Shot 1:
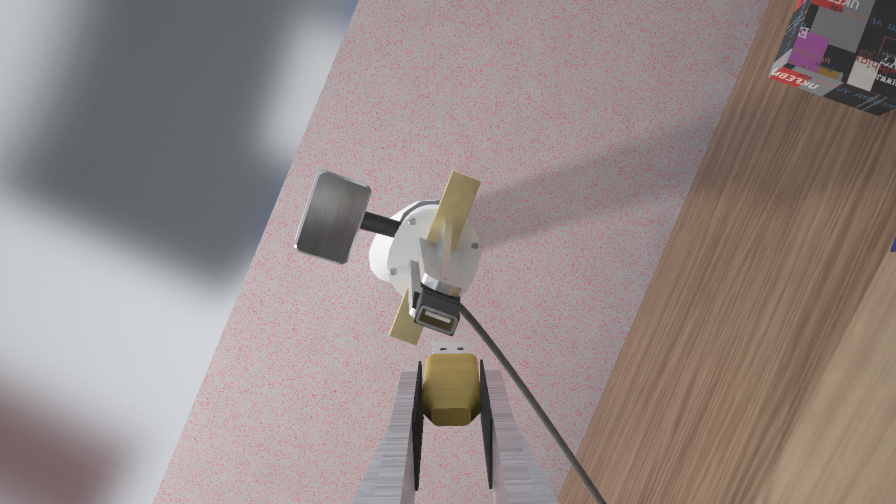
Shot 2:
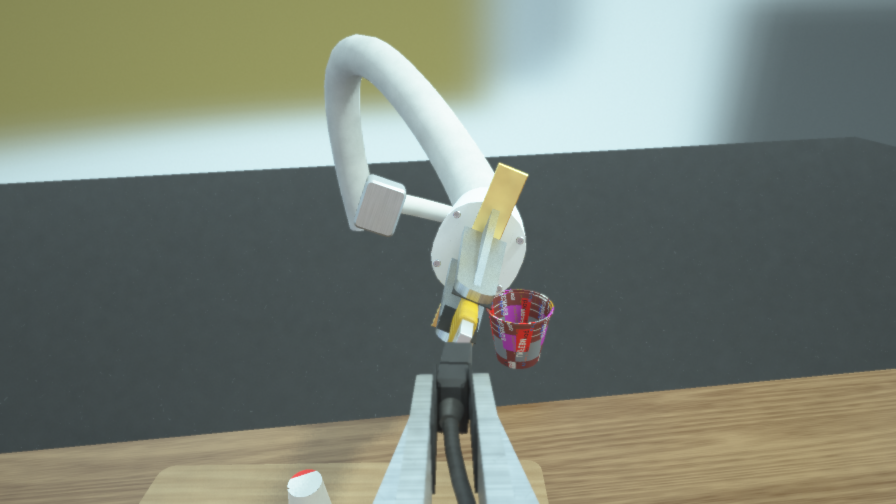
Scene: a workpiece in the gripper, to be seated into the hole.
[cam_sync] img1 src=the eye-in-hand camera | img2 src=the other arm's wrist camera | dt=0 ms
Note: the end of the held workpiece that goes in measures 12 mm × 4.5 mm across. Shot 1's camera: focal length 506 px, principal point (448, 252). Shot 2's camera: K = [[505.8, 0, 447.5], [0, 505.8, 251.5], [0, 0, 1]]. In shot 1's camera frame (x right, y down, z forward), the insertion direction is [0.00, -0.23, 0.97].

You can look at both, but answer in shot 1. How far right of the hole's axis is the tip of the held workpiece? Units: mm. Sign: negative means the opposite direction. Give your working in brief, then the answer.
Leading end at (452, 348), hole at (436, 320)
Gap along the axis ≈ 23.9 mm
Pushed straight in, it lands at (451, 321)
Its miss has a component of 14.9 px right
Scale that way ≈ 2.74 px/mm
Offset = 14.9 / 2.74 = 5.4 mm
Answer: 5.4

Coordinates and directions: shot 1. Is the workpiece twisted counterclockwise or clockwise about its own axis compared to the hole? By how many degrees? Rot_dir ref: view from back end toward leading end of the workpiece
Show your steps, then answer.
Across its leading end, its midline runs from (433, 348) to (470, 348)
Matched to the hole, that would run from (434, 341) to (469, 354)
So it's rolled about 23° counterclockwise
Answer: 23° counterclockwise

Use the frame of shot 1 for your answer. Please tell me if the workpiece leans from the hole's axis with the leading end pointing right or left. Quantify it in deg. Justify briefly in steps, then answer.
Leading end at (452, 348)
30 mm back along its center line: (451, 394)
If it were straight, that would be at (453, 395)
The difference has a component of 1.5 px left
At about 3.82 px/mm, that's 1.5 / 3.82 = 0.4 mm
Its back end leans asin(0.4 / 30) = 1° that way, so its leading end points right
Answer: 1° right
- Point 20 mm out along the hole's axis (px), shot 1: (435, 341)
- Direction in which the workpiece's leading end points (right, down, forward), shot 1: [0.01, -0.21, 0.98]
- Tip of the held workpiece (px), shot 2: (459, 349)
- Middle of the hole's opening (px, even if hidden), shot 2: (458, 366)
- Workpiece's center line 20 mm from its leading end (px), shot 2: (463, 326)
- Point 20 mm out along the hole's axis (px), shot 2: (463, 339)
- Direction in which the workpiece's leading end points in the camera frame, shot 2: [-0.09, 0.25, -0.96]
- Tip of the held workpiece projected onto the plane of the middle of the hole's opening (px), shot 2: (453, 382)

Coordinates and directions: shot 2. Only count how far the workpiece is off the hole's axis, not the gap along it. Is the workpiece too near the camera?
No

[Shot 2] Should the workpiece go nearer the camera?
Yes
